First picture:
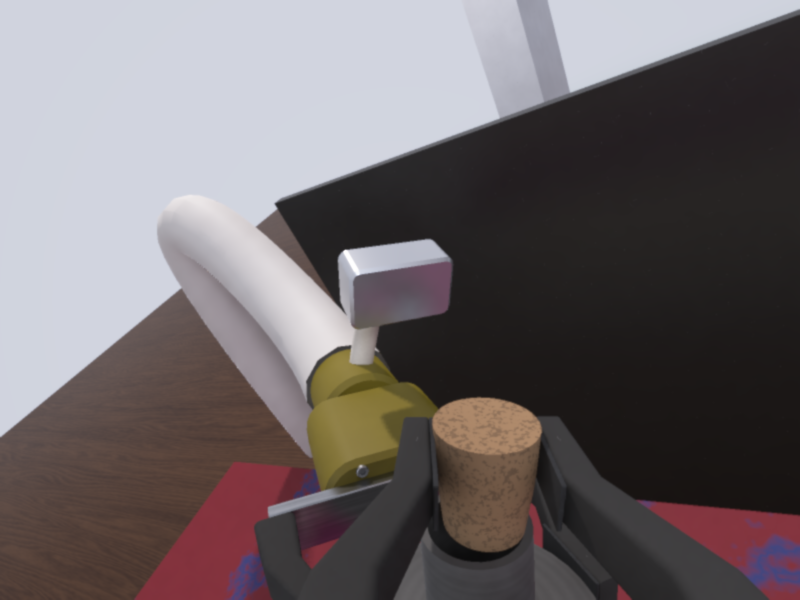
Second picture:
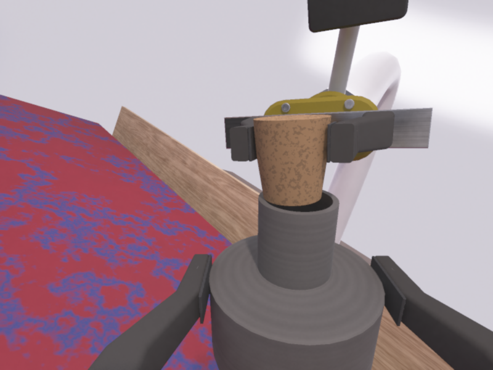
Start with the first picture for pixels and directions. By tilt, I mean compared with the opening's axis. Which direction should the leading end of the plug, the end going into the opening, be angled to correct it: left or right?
right
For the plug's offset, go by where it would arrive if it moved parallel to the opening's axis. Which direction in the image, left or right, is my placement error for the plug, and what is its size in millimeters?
Right, 2.3 mm
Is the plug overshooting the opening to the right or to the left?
right
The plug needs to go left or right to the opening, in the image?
Left
